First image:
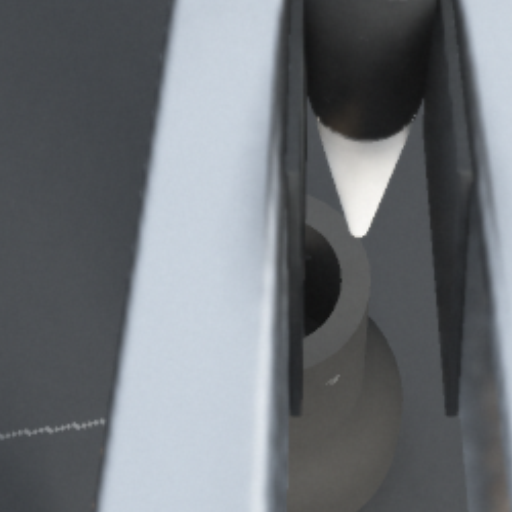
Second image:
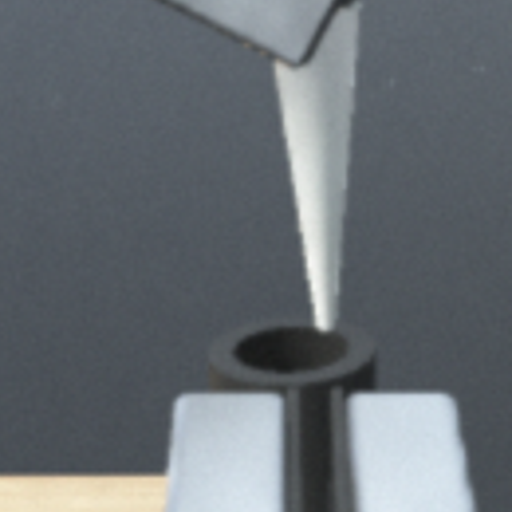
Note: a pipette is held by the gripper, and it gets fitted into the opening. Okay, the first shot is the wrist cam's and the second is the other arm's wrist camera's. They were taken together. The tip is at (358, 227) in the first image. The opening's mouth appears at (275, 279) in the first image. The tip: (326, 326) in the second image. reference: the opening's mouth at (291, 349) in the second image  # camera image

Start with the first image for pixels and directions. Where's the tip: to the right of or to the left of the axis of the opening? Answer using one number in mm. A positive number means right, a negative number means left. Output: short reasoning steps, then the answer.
Tip at (358, 227), opening at (275, 279)
Gap along the axis ≈ 6.6 mm
Pushed straight in, it lands at (357, 246)
Its miss has a component of 82.5 px right
Scale that way ≈ 8.8 px/mm
Offset = 82.5 / 8.8 = 9.4 mm
=> 9.4
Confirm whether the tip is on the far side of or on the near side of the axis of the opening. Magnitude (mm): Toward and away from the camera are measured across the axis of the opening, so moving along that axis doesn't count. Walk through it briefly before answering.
The first image: tip at (358, 227), opening at (275, 279)
The second image: tip at (326, 326), opening at (291, 349)
Let g be the gap along the axis, d the offset away from the first image's camera, and s the offset to the right in the first image
s ≈ 9.4 mm
In the first image it looks 4.7 mm out along the axis: 0.3 g + 0.95 d - 0.08 s = 4.7
In the second image it looks 2.4 mm out along the axis: 0.92 g + 0.03 d - 0.4 s = 2.4
Solving: g = 6.6 mm, d = 3.7 mm
=> far side, 3.7 mm
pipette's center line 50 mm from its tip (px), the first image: (368, 32)
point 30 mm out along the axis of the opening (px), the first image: (267, 186)
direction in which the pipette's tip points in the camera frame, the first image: [0.00, 0.45, 0.89]
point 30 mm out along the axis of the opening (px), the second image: (278, 118)
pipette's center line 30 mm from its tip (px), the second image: (315, 80)
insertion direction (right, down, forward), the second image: [0.05, 0.88, 0.47]
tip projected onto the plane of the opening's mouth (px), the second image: (328, 376)
